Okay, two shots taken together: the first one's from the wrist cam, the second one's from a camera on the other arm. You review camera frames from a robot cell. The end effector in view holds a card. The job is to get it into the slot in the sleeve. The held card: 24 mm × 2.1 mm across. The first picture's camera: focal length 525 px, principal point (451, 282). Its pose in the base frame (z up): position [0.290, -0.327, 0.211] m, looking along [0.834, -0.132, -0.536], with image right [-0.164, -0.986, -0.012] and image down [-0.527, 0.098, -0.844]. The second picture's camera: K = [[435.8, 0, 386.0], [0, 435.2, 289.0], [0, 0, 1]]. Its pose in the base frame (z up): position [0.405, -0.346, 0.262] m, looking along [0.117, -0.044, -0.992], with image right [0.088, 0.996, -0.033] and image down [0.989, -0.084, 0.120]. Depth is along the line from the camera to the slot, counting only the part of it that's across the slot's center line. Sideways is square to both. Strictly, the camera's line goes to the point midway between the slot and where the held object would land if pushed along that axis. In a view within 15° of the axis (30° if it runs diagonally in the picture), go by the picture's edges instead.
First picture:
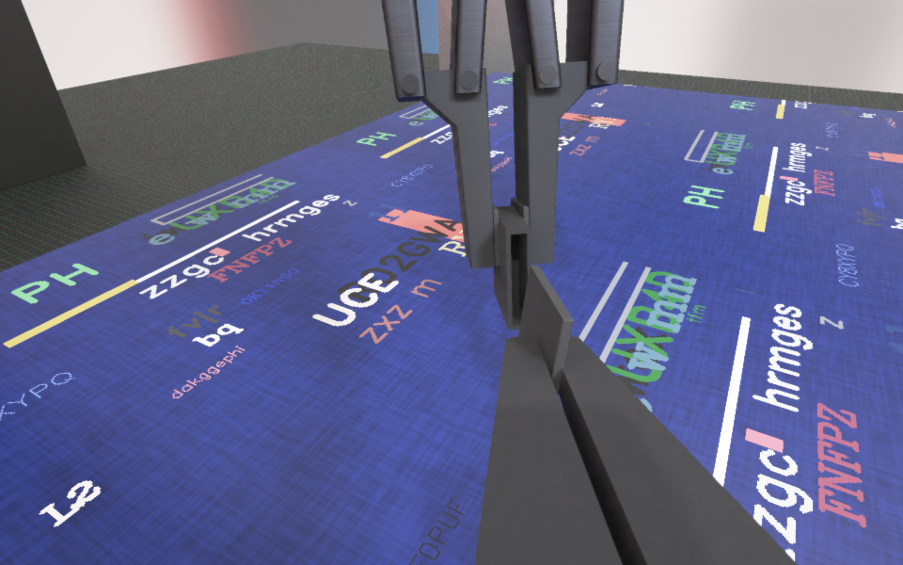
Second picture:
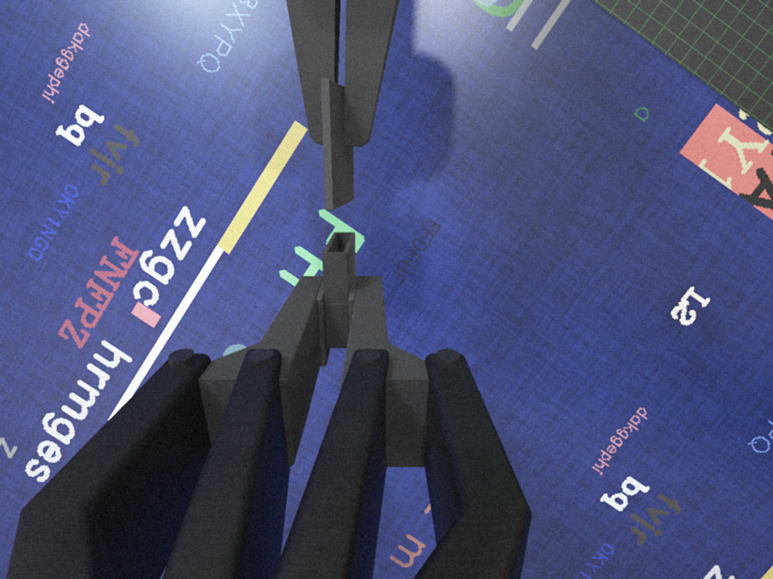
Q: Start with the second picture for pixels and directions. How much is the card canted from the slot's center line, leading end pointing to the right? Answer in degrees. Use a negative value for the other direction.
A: -1
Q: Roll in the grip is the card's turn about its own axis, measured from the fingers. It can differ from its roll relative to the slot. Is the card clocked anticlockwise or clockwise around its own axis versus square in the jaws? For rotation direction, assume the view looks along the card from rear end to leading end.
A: Clockwise
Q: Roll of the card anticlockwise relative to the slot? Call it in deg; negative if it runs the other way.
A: -10
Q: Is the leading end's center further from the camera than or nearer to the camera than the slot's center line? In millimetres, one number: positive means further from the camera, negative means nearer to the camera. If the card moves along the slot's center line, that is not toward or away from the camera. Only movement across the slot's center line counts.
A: 4
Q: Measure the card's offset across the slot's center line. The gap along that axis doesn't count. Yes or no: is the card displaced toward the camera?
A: No
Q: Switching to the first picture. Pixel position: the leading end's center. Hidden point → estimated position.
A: (526, 309)
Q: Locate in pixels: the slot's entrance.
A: (519, 281)
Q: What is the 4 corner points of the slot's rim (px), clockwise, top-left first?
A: (510, 234), (527, 233), (527, 324), (512, 325)
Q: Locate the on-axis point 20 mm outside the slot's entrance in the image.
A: (535, 311)
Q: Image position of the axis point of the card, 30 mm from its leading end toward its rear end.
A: (554, 370)
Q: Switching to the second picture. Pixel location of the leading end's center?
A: (341, 204)
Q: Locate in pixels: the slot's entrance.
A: (340, 241)
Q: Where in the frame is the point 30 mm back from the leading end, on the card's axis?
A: (338, 93)
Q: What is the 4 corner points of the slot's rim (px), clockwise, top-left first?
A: (337, 232), (351, 232), (343, 252), (326, 252)
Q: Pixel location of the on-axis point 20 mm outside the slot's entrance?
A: (337, 170)
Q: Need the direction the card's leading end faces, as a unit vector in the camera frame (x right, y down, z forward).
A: [-0.01, 0.95, 0.32]
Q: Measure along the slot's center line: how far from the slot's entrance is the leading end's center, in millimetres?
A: 10 mm
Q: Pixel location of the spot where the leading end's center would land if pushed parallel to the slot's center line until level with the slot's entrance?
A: (342, 238)
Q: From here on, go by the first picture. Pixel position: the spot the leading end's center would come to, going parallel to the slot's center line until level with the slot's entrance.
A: (519, 294)
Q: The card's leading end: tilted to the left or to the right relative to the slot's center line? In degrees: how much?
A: 0°
